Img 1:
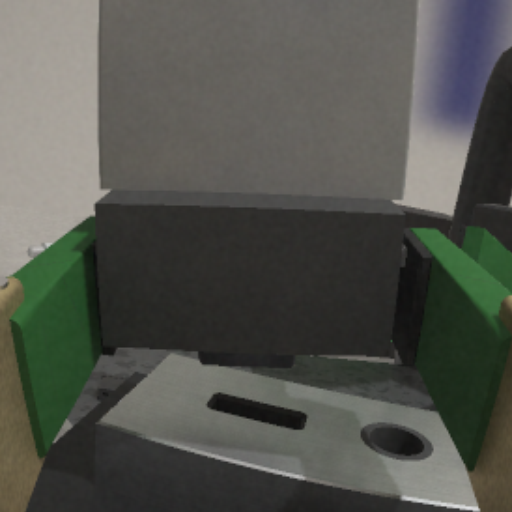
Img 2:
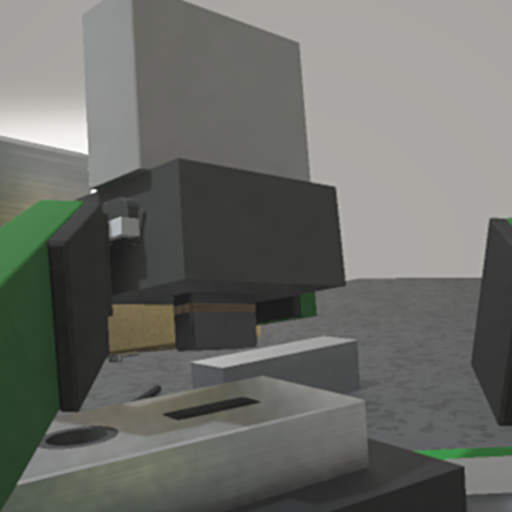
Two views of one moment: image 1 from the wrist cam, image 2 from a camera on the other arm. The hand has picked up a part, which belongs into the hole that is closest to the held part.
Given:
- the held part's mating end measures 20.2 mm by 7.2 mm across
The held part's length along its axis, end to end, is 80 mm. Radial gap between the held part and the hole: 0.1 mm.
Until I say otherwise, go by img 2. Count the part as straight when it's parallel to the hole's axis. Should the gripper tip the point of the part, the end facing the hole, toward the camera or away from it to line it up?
Away from it

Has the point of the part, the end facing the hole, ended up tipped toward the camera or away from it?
Toward the camera

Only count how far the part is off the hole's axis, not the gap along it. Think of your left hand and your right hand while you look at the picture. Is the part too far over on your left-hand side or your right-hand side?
It's too far over on the right-hand side.

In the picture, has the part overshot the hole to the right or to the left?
It has overshot to the right.

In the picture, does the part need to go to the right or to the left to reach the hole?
It needs to go to the left.

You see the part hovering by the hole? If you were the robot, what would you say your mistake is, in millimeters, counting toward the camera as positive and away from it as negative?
-4.2 mm

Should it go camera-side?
Yes.
